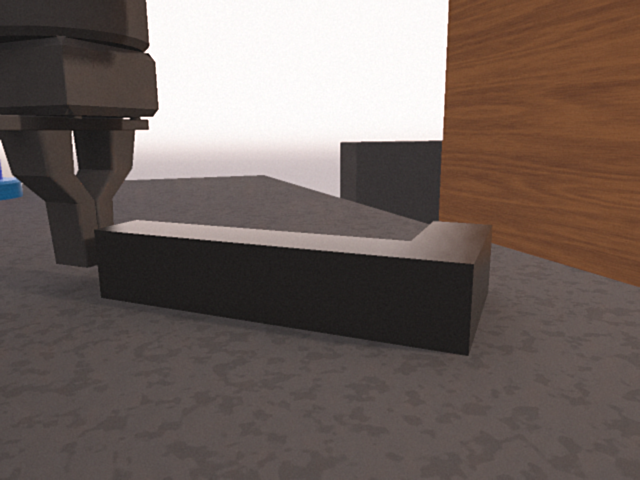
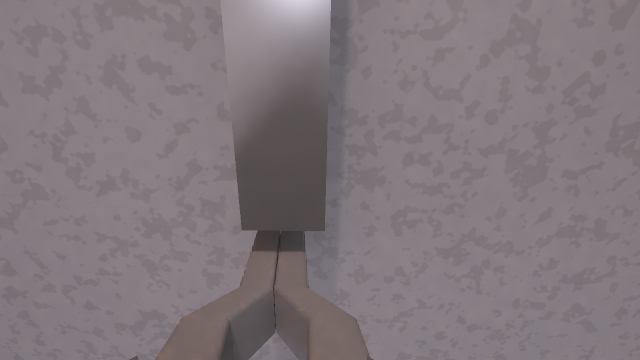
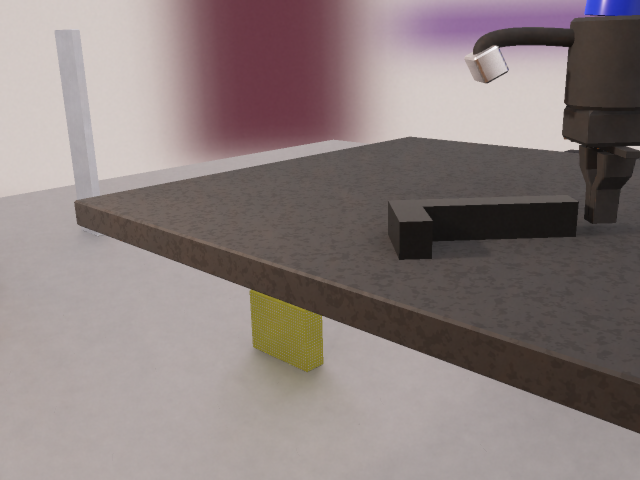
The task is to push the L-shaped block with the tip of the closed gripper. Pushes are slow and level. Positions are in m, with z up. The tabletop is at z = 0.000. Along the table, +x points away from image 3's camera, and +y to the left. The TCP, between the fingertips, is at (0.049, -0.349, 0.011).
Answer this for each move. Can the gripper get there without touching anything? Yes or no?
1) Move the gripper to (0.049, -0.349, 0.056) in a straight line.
Yes
